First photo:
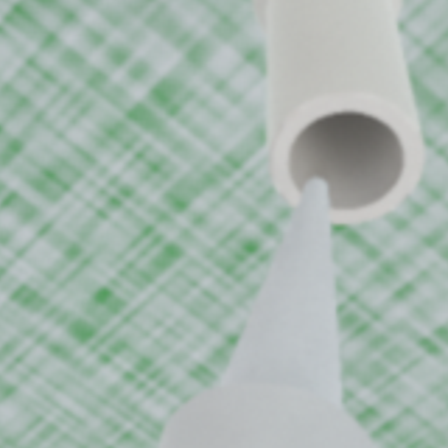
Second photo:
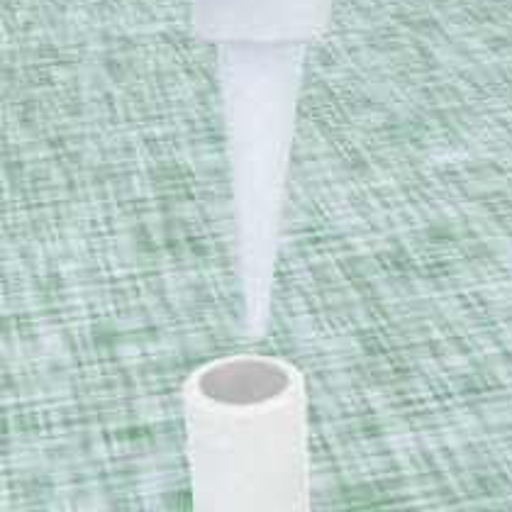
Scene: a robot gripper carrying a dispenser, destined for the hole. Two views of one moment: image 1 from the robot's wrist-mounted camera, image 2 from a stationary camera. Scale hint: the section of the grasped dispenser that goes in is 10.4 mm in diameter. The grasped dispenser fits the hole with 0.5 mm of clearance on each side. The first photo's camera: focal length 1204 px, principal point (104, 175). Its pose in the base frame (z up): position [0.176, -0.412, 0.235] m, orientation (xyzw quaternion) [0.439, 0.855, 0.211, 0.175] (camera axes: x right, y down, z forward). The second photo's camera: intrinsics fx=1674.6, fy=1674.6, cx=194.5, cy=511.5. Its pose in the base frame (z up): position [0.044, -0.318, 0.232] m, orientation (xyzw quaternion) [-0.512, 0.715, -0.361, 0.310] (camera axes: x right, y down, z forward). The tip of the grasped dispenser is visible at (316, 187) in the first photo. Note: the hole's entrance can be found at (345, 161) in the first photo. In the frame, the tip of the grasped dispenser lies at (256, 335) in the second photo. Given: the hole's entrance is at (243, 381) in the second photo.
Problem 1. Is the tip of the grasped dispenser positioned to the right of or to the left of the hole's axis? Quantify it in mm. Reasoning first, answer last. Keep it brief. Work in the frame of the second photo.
Tip at (256, 335), hole at (243, 381)
Gap along the axis ≈ 5.1 mm
Pushed straight in, it lands at (258, 371)
Its miss has a component of 15.3 px to the right
Scale that way ≈ 8.05 px/mm
Offset = 15.3 / 8.05 = 1.9 mm
Answer: Right, 1.9 mm
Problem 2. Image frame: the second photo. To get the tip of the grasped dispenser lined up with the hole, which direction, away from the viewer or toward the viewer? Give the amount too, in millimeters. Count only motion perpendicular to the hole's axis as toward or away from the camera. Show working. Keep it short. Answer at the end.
The second photo: tip at (256, 335), hole at (243, 381)
The first photo: tip at (316, 187), hole at (345, 161)
Let g be the gap along the axis, d the offset away from the second photo's camera, and s the offset to the right in the second photo
s ≈ 1.9 mm
In the second photo it looks 5.6 mm out along the axis: 0.88 g + 0.48 d = 5.6
In the first photo it looks -3.0 mm across the axis (right is positive): -0.88 d - 0.48 s = -3.0
Solving: g = 5.1 mm, d = 2.4 mm
Answer: Toward, 2.4 mm
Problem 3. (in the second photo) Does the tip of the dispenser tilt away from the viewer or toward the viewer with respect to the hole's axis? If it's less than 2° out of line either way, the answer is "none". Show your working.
If it were straight, the dispenser would be seen about 63° from end-on
It's seen about 69° from end-on
Its rear end leans 69 - 63 = 6° away from the viewer, so its tip points toward the viewer
Answer: Toward
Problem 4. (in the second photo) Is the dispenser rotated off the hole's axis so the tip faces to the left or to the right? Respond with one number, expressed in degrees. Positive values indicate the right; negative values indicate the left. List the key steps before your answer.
Tip at (256, 335)
30 mm back along its center line: (260, 90)
If it were straight, that would be at (241, 99)
The difference has a component of 18.8 px to the right
At about 8.77 px/mm, that's 18.8 / 8.77 = 2.1 mm
Its rear end leans asin(2.1 / 30) = 4° that way, so its tip points to the left
Answer: -4
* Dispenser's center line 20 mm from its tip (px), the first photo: (294, 316)
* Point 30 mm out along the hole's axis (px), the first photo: (367, 359)
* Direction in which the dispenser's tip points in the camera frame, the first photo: [0.23, -0.51, 0.83]
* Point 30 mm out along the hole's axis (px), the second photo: (228, 150)
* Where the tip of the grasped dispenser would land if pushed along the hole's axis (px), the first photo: (314, 160)
